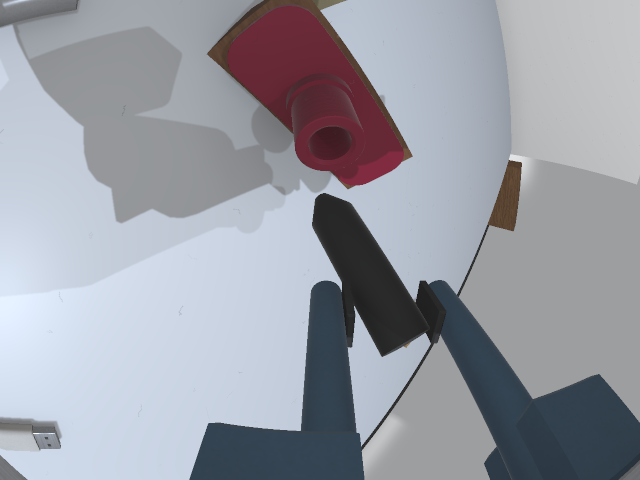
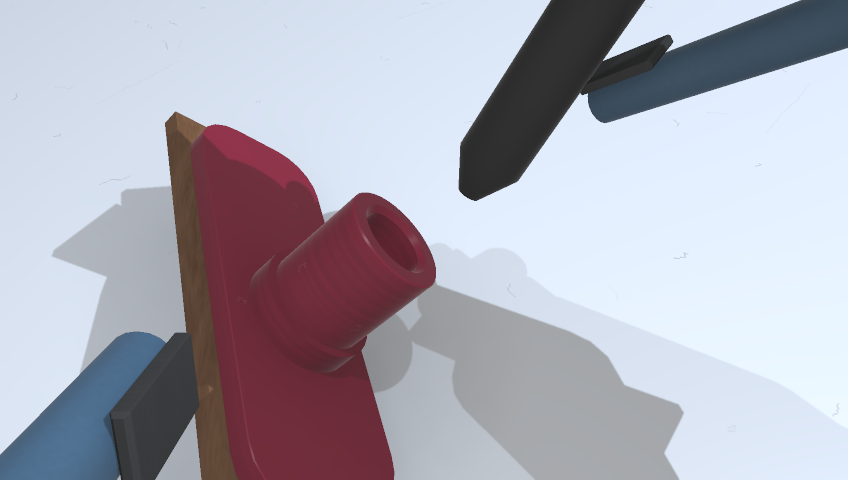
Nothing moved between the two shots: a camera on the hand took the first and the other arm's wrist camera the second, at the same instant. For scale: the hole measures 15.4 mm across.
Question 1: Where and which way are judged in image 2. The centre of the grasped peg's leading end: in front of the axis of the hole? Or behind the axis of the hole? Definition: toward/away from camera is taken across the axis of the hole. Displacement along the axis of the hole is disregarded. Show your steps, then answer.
Image 2: tip at (468, 193), hole at (397, 238)
Image 1: tip at (321, 198), hole at (330, 146)
Let g be the gap along the axis, d the offset away from image 2's camera, and s the offset downward in image 2
s ≈ 2.3 mm
In image 2 it looks 18.4 mm out along the axis: 0.92 g + 0.4 d = 18.4
In image 1 it looks -7.2 mm across the axis (right is positive): -0.46 d - 0.89 s = -7.2
Solving: g = 15.1 mm, d = 11.2 mm
=> behind
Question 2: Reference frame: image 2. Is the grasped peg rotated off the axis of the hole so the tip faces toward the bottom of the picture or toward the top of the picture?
down
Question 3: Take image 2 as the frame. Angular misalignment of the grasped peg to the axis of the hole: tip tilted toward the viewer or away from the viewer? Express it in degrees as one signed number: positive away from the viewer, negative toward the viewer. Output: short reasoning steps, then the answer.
If it were straight, the grasped peg would be seen about 74° from end-on
It's seen about 69° from end-on
Its rear end leans 74 - 69 = 5° toward the viewer, so its tip points away from the viewer
=> 5
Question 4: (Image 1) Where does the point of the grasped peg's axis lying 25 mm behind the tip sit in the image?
(356, 257)
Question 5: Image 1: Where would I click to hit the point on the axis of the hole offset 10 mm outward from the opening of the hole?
(335, 165)
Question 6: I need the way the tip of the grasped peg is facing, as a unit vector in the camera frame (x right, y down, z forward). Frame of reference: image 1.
[-0.41, -0.76, 0.50]
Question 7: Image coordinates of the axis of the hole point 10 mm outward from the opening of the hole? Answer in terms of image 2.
(431, 210)
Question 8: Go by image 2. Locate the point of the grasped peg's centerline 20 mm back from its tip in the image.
(518, 118)
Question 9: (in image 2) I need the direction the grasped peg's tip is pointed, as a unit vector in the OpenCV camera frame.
[-0.50, 0.75, 0.44]
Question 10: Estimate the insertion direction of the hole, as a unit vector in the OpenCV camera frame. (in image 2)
[-0.73, 0.58, 0.37]
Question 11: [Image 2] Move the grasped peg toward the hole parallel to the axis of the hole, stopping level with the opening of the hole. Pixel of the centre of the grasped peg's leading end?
(419, 233)
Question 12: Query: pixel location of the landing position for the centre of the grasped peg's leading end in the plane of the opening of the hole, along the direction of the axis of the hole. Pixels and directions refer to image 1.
(316, 168)
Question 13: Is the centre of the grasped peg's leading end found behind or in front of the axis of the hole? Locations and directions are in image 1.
behind
